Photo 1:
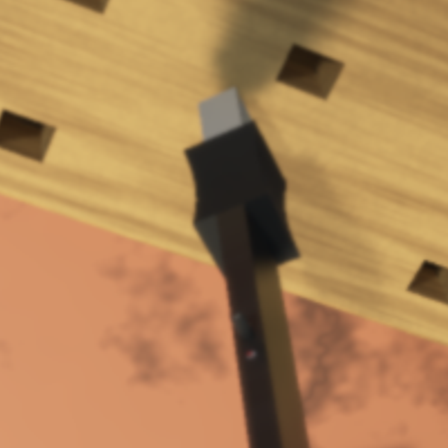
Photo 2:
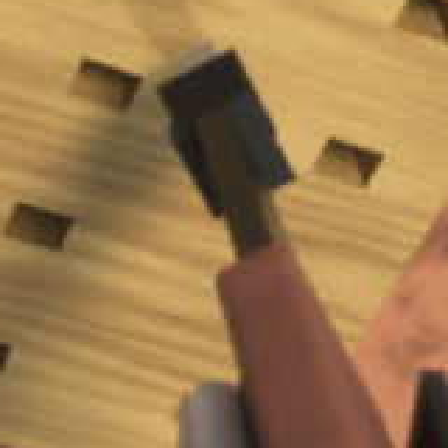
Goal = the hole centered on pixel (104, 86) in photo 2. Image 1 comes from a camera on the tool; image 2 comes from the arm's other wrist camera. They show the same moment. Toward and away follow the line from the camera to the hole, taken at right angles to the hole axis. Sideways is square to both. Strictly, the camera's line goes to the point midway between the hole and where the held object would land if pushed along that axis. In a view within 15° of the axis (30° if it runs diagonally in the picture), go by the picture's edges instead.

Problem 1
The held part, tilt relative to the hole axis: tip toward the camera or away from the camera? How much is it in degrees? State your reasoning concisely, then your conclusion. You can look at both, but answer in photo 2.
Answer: If it were straight, the held part would be seen about 32° from end-on
It's seen about 20° from end-on
Its rear end leans 32 - 20 = 12° toward the camera, so its tip points away from the camera
Final answer: 12 degrees away
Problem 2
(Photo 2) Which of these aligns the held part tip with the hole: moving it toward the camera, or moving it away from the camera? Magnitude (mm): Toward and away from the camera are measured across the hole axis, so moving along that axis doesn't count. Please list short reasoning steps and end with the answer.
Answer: Photo 2: tip at x=205, y=77, hole at x=104, y=86
Photo 1: tip at x=227, y=114, hole at x=310, y=72
Let g be the gap along the axis, d the offset away from photo 2's camera, and s the offset to the right in photo 2
s ≈ 9.0 mm
In photo 2 it looks 0.1 mm out along the axis: 0.53 g + 0.85 d - 0.04 s = 0.1
In photo 1 it looks 0.3 mm out along the axis: 0.41 g - 0.86 d - 0.29 s = 0.3
Solving: g = 3.6 mm, d = -1.7 mm
Final answer: 1.7 mm away
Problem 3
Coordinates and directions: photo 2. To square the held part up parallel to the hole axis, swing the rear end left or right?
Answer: Left
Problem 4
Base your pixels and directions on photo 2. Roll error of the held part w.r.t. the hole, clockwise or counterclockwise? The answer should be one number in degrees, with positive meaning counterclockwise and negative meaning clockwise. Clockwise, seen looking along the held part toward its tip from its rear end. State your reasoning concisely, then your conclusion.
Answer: Across its tip, its midline runs from x=185, y=87 to x=225, y=66
Matched to the hole, that would run from x=196, y=97 to x=214, y=56
So it's rolled about 41° clockwise
Final answer: -41
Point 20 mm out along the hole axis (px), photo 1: x=346, y=158
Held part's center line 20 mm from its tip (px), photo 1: x=248, y=247
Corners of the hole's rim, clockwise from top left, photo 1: x=293, y=42, x=345, y=63, x=326, y=100, x=274, y=80
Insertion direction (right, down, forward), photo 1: [-0.06, -0.60, 0.80]
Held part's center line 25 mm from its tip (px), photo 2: x=242, y=185
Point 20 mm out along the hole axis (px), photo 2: x=118, y=215
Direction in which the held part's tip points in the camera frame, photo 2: [-0.07, -0.42, 0.91]
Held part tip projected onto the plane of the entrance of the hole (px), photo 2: x=201, y=56
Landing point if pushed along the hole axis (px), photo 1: x=223, y=100
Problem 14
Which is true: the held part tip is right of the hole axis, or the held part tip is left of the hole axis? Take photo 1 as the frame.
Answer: Left
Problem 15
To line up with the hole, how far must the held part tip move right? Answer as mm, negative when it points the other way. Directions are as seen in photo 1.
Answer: 9.1
